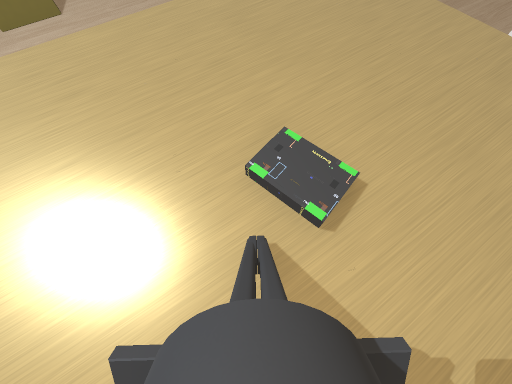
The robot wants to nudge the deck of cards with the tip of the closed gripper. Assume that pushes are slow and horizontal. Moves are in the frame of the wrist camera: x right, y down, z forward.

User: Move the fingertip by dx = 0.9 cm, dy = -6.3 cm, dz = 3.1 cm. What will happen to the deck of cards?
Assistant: It slides, and turns clockwise by about 25° (seen from above).
